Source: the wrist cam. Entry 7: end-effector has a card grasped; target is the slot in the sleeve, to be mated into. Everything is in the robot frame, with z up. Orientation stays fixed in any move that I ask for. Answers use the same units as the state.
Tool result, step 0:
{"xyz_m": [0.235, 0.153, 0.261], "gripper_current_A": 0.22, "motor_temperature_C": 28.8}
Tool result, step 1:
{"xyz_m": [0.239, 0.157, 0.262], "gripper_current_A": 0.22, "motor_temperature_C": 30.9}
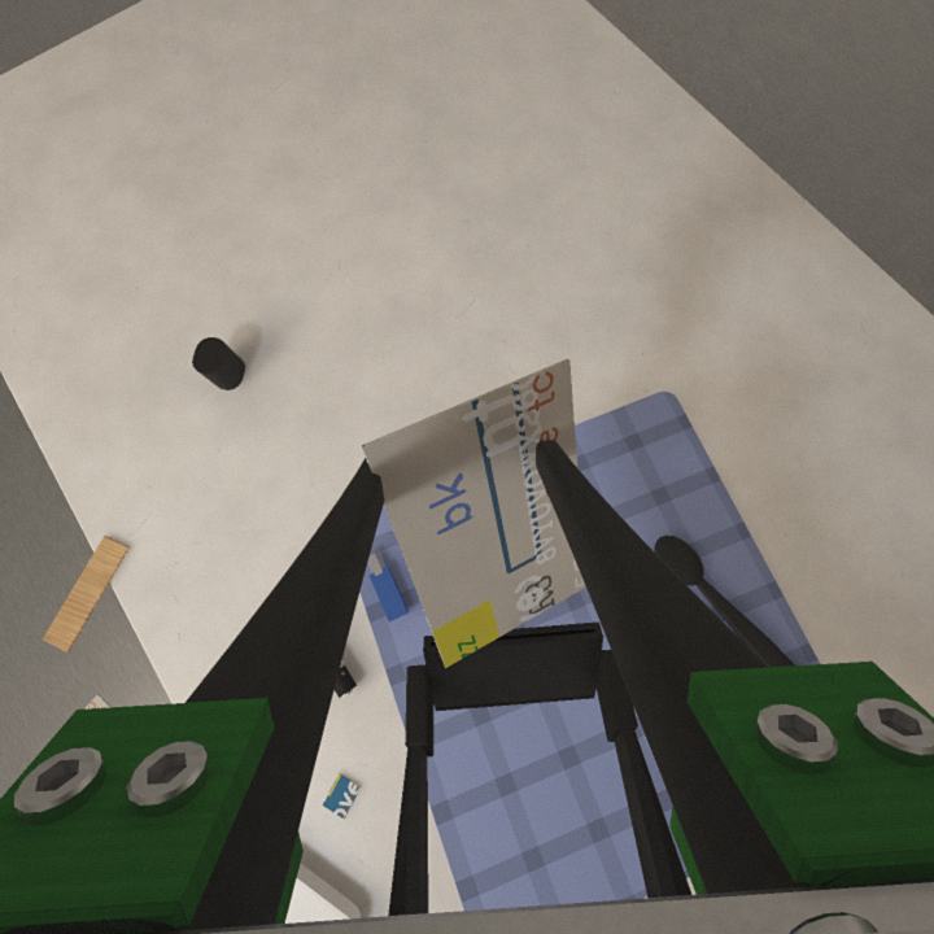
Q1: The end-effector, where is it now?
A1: [0.239, 0.157, 0.262]

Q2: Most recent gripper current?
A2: 0.22 A

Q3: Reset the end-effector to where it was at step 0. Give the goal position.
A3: [0.235, 0.153, 0.261]
